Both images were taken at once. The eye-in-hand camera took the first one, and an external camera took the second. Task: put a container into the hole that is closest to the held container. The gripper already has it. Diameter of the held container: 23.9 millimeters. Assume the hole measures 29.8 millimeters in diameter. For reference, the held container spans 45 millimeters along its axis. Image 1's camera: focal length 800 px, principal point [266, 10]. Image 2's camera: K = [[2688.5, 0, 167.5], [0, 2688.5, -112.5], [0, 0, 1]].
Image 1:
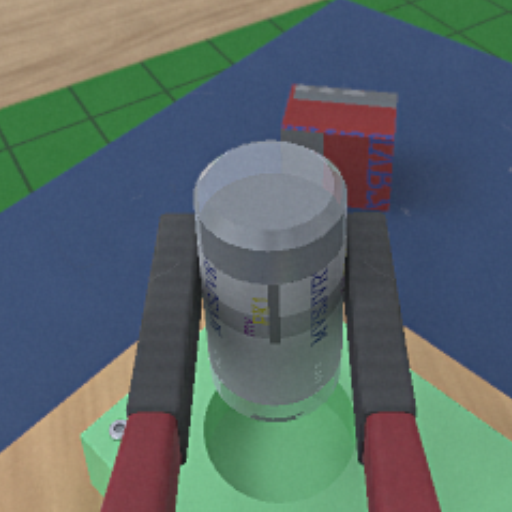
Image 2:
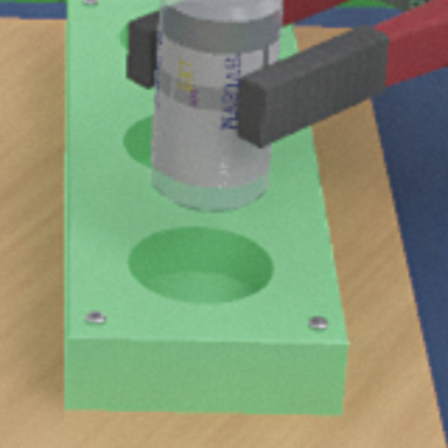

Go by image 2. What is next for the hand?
It's lined up and straight, so guide it straight in.
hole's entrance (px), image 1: [280, 423]
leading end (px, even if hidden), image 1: [275, 366]
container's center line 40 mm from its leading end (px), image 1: [270, 206]
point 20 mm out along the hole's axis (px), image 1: [278, 357]
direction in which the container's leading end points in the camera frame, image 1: [0.03, 0.86, 0.51]
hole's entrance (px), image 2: [200, 264]
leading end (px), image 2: [208, 187]
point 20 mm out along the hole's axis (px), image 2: [206, 178]
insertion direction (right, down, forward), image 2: [-0.05, 0.92, 0.40]
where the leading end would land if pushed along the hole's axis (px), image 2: [203, 264]
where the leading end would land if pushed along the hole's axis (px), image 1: [277, 425]
